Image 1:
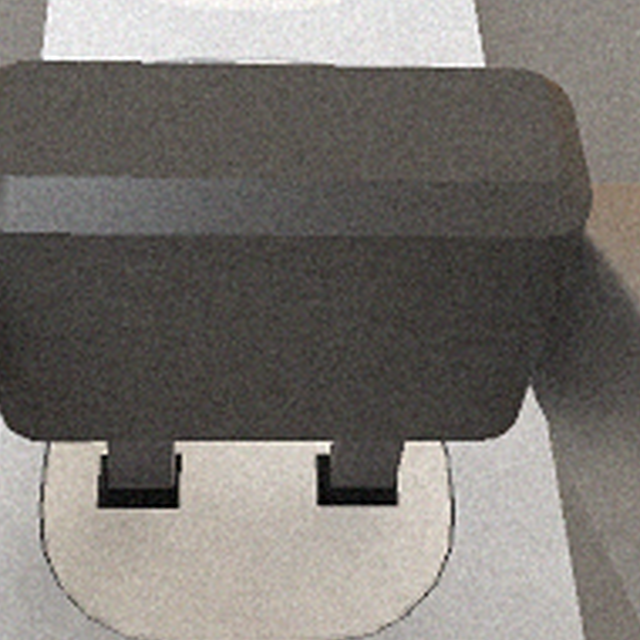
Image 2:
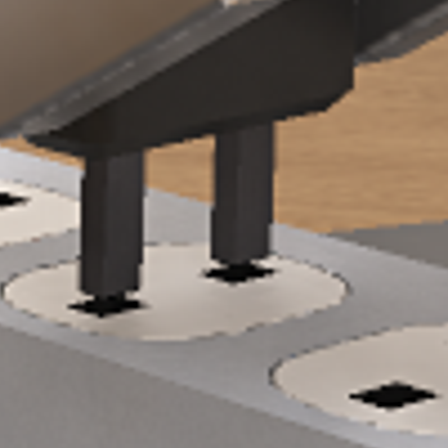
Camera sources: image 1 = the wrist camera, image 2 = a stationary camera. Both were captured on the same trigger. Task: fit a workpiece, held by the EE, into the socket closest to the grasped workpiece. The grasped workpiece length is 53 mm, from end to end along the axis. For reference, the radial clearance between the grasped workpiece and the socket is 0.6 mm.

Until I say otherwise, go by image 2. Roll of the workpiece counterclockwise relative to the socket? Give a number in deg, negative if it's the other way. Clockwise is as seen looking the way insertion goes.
0

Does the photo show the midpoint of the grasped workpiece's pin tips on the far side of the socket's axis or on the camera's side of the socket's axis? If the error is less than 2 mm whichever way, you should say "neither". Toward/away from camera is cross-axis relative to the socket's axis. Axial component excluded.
neither

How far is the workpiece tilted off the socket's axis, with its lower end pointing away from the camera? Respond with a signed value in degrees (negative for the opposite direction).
0

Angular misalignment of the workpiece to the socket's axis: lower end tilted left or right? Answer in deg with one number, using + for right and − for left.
0
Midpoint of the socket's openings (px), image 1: [248, 480]
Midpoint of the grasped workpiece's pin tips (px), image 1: [252, 471]
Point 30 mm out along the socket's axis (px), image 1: [261, 314]
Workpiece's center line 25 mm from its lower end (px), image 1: [263, 335]
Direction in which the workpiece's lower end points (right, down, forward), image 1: [-0.06, 0.67, 0.74]
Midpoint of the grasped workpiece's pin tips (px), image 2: [175, 276]
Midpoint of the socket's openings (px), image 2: [174, 289]
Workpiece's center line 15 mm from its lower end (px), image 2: [180, 155]
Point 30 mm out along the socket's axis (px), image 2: [183, 44]
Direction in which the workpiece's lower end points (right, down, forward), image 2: [0.02, 0.97, 0.25]
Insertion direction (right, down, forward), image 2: [0.02, 0.97, 0.25]
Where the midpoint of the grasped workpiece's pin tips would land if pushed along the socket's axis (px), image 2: [175, 288]
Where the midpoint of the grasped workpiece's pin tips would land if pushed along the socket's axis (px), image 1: [252, 478]
